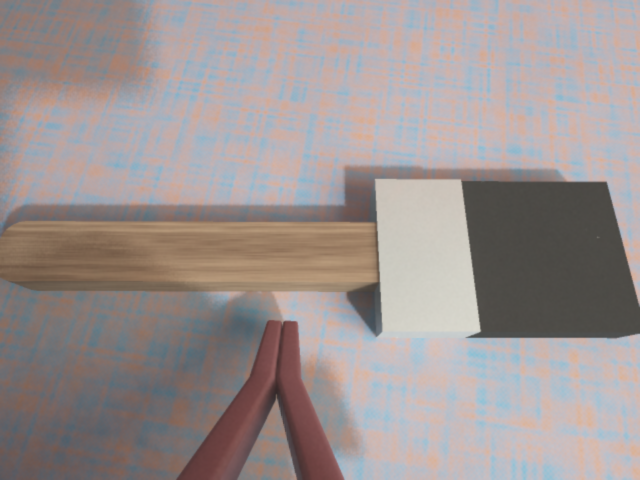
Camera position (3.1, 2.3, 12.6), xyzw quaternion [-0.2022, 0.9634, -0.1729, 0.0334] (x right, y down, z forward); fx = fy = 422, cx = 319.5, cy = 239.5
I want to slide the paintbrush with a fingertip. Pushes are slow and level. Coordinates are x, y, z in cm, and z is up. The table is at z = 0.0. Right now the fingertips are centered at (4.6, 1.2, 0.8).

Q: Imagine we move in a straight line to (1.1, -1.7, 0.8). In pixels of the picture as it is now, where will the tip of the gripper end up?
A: (437, 288)

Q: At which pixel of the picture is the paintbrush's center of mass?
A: (372, 257)

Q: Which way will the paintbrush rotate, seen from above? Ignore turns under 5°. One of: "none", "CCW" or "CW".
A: CCW
